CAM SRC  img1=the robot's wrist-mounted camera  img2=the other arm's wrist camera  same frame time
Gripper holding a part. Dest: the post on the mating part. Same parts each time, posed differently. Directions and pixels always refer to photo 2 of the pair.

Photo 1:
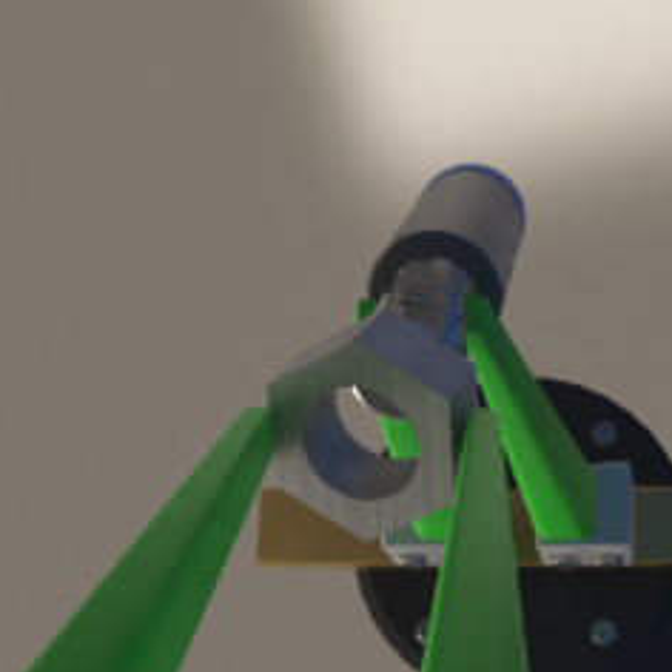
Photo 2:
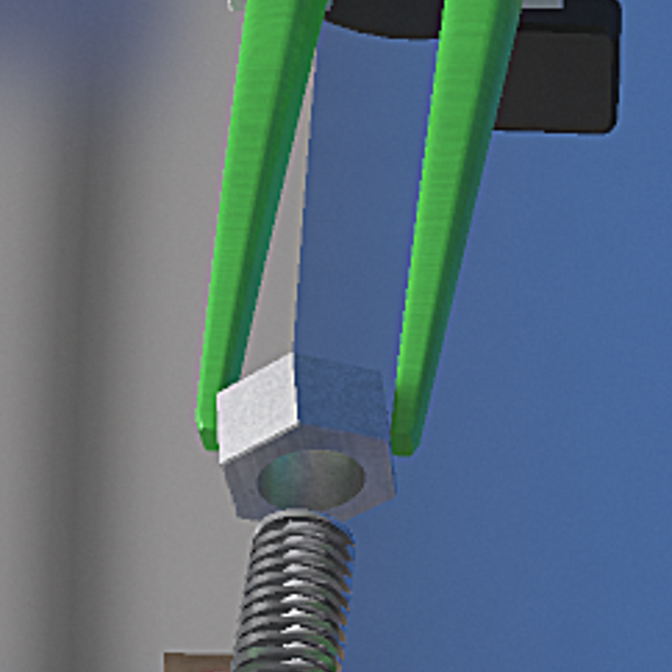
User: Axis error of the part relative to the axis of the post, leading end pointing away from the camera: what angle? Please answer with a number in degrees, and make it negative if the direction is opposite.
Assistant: 3
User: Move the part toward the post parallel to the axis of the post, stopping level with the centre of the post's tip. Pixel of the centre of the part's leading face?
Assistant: [303, 530]
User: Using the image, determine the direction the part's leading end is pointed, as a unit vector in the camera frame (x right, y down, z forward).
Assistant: [0.13, 0.84, -0.53]

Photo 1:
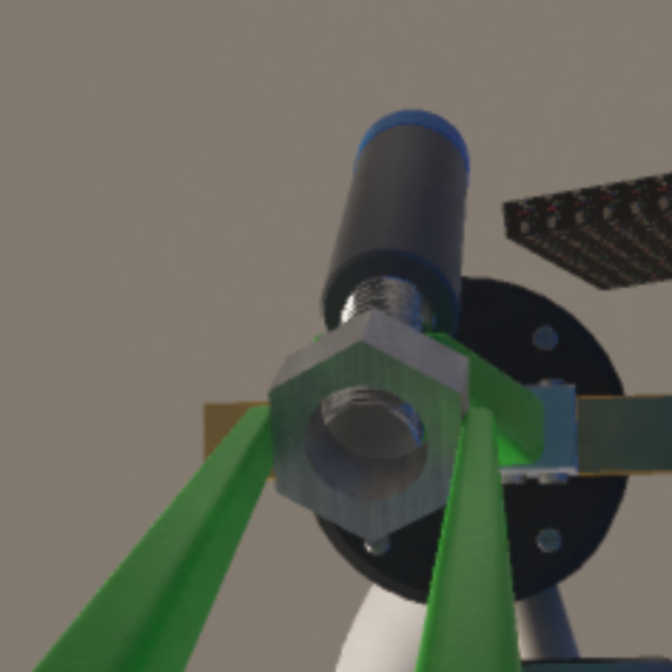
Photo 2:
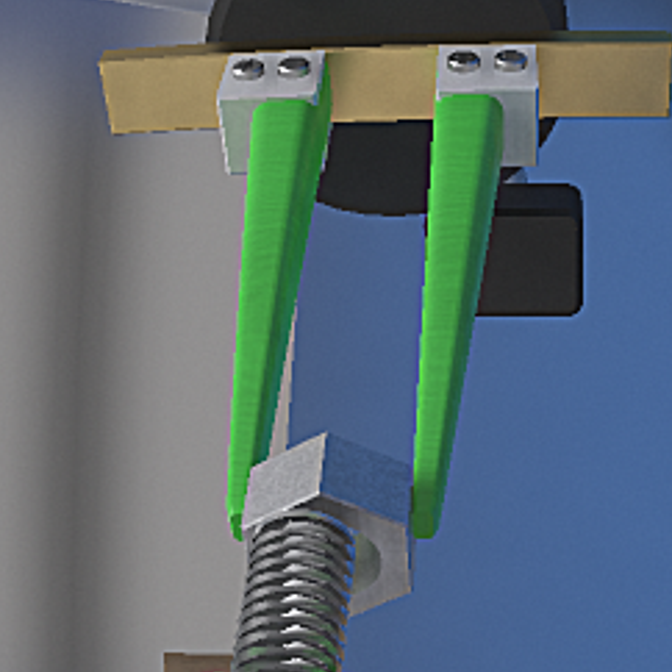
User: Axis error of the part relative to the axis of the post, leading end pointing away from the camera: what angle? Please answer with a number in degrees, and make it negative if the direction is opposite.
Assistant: -8
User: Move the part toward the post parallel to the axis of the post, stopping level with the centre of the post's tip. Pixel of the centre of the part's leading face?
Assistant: [326, 572]
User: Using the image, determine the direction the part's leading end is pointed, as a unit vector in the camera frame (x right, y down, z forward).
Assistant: [-0.02, 0.71, -0.70]

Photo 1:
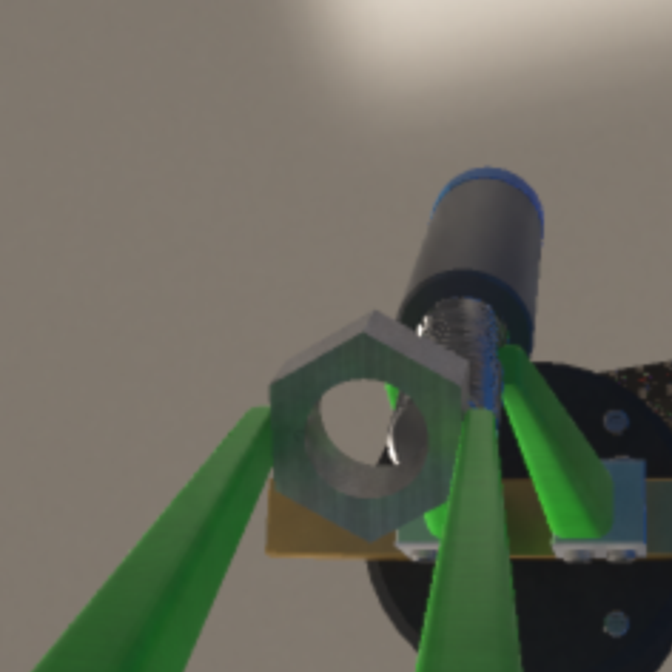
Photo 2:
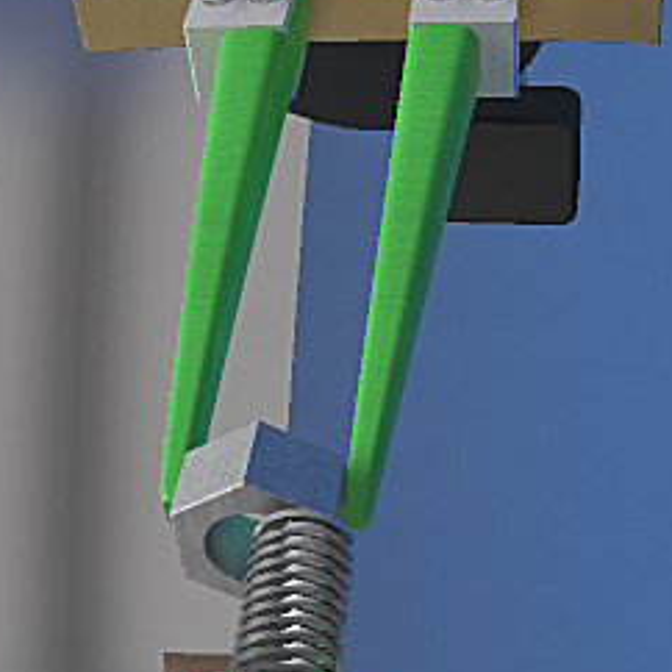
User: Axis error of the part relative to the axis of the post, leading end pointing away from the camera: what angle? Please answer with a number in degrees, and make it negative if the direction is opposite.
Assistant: -6
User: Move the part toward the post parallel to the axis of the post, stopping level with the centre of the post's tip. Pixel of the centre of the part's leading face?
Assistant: [254, 559]
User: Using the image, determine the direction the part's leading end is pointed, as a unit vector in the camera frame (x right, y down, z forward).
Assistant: [-0.08, 0.73, -0.68]

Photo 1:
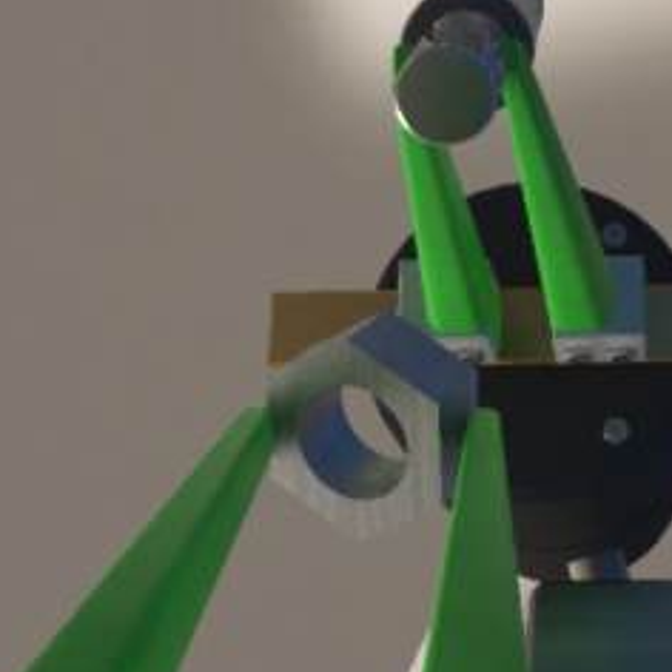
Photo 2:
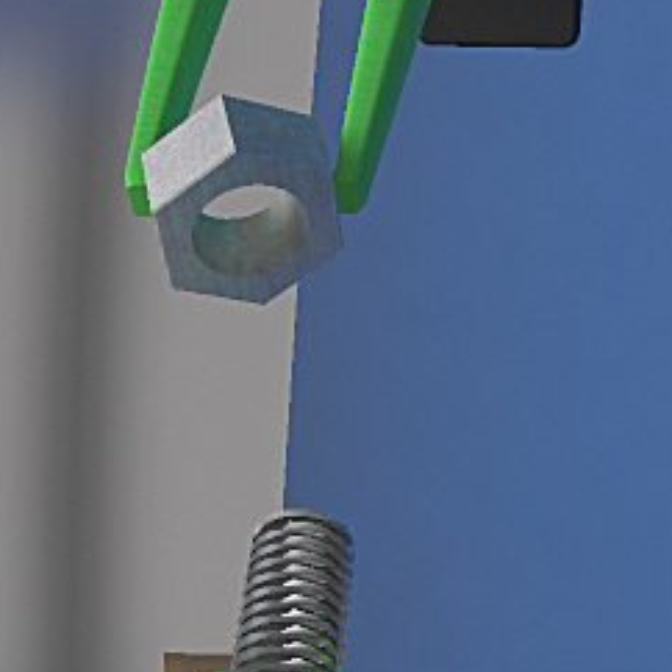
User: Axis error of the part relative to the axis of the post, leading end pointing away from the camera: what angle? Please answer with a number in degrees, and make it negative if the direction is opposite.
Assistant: -4
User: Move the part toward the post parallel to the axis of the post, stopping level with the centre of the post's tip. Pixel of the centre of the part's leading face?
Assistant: [222, 352]
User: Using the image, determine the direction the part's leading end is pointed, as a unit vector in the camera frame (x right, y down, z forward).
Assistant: [0.26, 0.77, -0.58]
